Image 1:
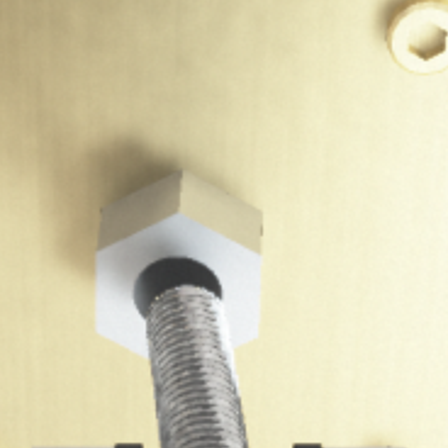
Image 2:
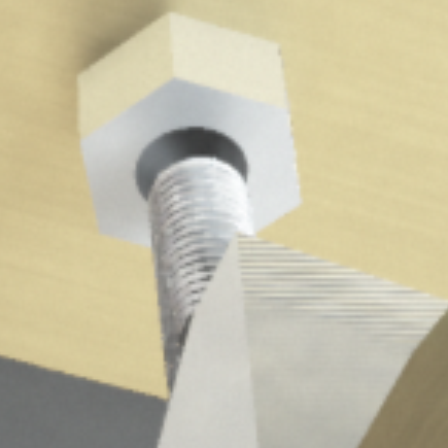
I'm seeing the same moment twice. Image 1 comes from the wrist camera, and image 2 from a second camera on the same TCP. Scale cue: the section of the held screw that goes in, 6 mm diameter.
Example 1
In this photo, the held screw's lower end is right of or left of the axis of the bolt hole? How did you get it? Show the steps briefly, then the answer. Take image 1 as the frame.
Tip at (185, 319), bolt hole at (177, 295)
Gap along the axis ≈ 3.4 mm
Pushed straight in, it lands at (187, 294)
Its miss has a component of 9.4 px right
Scale that way ≈ 13.43 px/mm
Offset = 9.4 / 13.43 = 0.7 mm
Final answer: right
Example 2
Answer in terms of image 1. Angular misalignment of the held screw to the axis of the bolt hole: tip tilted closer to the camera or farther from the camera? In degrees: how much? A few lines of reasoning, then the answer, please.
If it were straight, the held screw would be seen about 32° from end-on
It's seen about 31° from end-on
Its rear end leans 32 - 31 = 1° closer to the camera, so its tip points farther from the camera
Final answer: farther, 1°
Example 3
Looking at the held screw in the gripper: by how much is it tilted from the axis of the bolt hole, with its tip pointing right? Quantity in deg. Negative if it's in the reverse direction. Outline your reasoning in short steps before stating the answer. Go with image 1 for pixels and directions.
Tip at (185, 319)
10 mm back along its center line: (196, 393)
If it were straight, that would be at (179, 396)
The difference has a component of 16.6 px right
At about 14.38 px/mm, that's 16.6 / 14.38 = 1.2 mm
Its rear end leans asin(1.2 / 10) = 7° that way, so its tip points left
Final answer: -7
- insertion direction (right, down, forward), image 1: [0.12, -0.61, 0.79]
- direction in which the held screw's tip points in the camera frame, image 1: [0.00, -0.59, 0.81]
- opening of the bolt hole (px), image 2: (191, 172)
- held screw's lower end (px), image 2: (197, 199)
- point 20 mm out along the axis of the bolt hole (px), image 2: (209, 399)
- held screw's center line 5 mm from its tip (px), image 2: (204, 245)
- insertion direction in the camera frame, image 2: [0.01, -0.68, 0.73]
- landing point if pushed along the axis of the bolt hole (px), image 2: (194, 163)
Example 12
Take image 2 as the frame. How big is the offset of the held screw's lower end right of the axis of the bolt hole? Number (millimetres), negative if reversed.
0.2
